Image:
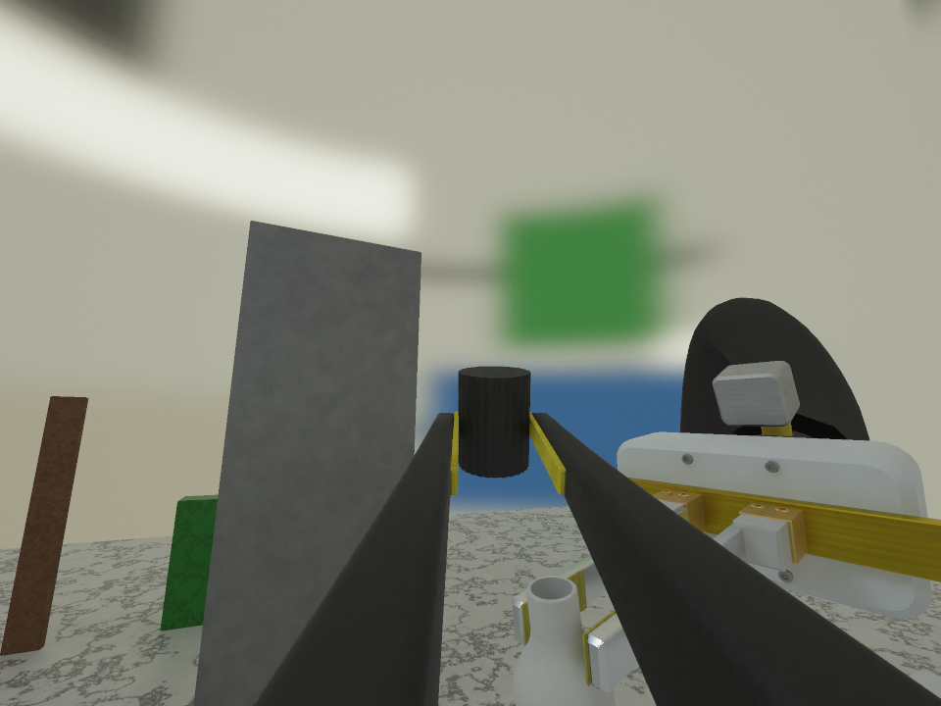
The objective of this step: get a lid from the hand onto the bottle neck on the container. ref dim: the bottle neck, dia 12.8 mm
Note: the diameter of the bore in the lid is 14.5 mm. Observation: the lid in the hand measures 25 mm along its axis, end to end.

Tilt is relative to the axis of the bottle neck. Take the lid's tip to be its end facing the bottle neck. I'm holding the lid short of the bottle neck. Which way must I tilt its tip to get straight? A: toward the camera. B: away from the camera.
A

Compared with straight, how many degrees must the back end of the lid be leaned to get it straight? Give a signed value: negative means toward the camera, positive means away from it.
+9°

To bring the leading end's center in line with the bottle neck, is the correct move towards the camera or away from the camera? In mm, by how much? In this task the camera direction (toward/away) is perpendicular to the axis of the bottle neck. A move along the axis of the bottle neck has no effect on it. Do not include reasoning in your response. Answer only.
Towards, 6.5 mm

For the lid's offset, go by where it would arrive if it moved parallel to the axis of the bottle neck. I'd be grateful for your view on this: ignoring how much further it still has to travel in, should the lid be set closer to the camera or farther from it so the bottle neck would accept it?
closer

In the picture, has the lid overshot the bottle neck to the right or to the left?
It has overshot to the left.

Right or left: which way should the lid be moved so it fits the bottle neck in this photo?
right

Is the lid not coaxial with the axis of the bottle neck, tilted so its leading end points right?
No

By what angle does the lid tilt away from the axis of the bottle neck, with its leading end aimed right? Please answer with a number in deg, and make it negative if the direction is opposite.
-7

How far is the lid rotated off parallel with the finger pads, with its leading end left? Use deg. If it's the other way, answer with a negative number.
0

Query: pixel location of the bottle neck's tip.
x=551, y=587

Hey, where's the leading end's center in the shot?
x=493, y=463

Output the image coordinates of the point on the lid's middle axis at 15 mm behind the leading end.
x=494, y=409

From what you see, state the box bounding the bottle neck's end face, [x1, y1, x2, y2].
[526, 575, 577, 602]

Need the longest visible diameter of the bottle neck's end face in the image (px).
51 px

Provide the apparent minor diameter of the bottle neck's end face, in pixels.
27 px

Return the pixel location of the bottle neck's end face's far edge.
x=548, y=575

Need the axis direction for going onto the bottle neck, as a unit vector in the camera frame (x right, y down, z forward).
[0.11, 0.99, -0.04]

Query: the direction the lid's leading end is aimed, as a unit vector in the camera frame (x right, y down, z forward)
[0.00, 0.99, 0.12]

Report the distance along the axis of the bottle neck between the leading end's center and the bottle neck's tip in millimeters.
30.9 mm

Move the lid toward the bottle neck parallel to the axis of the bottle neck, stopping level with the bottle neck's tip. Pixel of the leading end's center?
x=506, y=578
